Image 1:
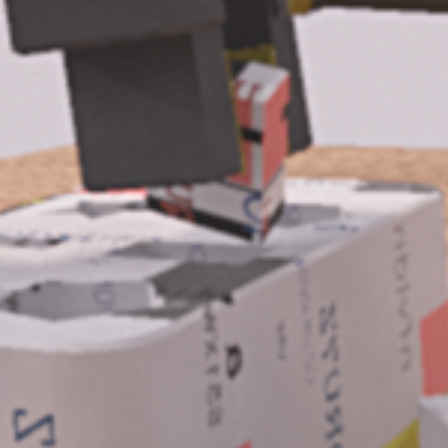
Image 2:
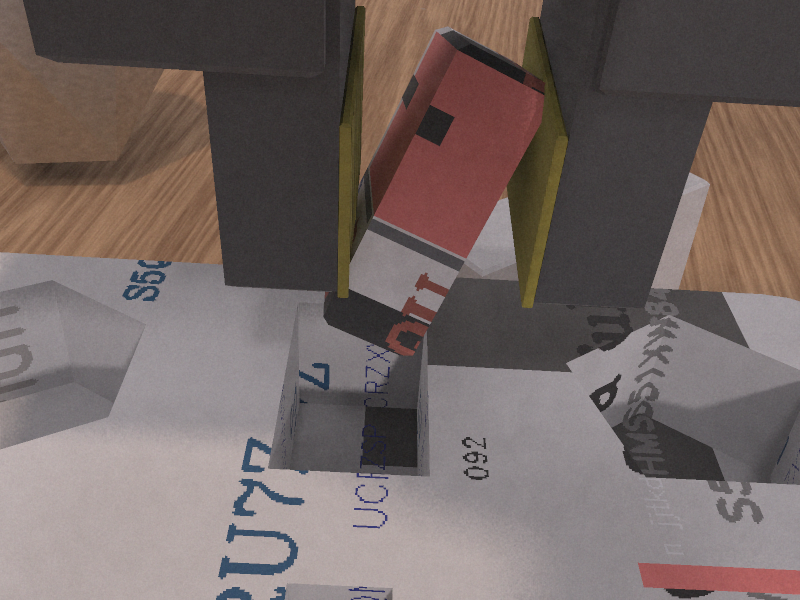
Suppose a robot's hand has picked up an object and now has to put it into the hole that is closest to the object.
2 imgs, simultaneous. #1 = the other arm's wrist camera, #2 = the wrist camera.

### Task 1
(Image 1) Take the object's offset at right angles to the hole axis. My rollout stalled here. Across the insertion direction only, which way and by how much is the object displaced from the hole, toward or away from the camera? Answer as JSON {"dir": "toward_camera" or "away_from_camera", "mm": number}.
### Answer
{"dir": "toward_camera", "mm": 2}

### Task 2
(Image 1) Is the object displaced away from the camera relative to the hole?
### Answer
No

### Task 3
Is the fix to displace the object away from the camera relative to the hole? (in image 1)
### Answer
Yes

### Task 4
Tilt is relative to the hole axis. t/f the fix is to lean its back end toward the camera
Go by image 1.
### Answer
false

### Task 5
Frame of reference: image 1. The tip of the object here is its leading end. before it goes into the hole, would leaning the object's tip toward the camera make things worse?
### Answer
no

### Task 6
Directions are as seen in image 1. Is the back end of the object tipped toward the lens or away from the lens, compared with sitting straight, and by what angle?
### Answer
Toward the lens, 27.6°

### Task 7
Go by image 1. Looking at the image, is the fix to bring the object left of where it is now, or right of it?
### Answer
The fix is to bring it left.

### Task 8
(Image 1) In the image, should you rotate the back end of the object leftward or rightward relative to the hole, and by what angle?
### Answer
Leftward, 2.6°
